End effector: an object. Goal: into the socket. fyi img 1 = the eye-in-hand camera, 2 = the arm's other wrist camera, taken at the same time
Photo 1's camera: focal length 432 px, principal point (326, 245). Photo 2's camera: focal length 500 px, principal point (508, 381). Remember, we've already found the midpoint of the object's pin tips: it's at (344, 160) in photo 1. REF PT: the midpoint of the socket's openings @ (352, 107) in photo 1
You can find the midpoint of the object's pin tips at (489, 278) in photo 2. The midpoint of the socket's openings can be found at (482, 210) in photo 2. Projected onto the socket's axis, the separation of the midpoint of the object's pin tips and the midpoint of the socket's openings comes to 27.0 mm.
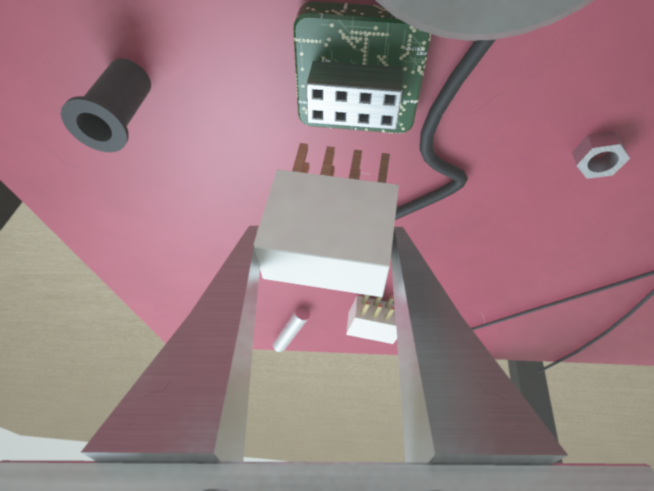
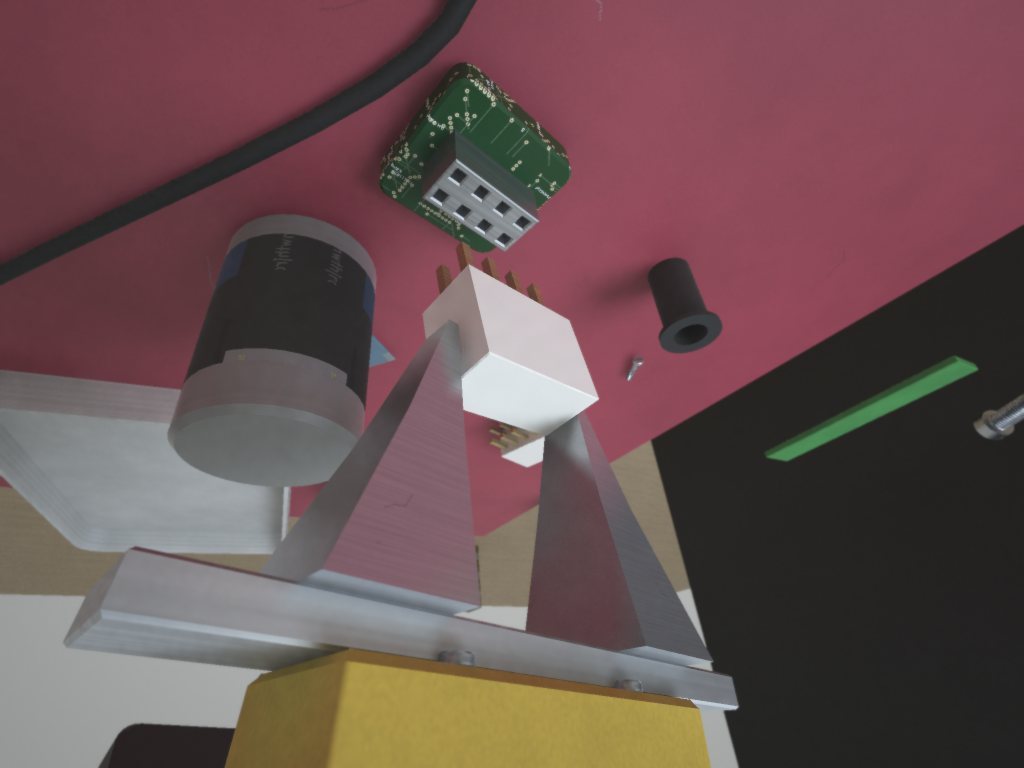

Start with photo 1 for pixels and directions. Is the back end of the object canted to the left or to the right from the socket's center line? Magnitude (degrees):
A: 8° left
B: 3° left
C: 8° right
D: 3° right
B
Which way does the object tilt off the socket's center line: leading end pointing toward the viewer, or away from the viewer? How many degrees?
Toward, 7°
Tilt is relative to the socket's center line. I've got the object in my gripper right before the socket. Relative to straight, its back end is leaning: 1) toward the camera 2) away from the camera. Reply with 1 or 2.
2
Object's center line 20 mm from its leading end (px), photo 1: (333, 214)
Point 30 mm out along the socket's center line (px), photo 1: (344, 167)
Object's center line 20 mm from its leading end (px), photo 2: (504, 336)
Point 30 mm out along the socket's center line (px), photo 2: (489, 286)
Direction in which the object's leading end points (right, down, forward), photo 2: [-0.20, -0.79, 0.58]
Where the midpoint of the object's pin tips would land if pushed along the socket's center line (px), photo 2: (483, 211)
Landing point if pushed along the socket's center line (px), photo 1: (351, 107)
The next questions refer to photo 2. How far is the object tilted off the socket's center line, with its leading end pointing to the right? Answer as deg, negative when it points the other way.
-7
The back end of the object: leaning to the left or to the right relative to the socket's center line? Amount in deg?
Right, 7°
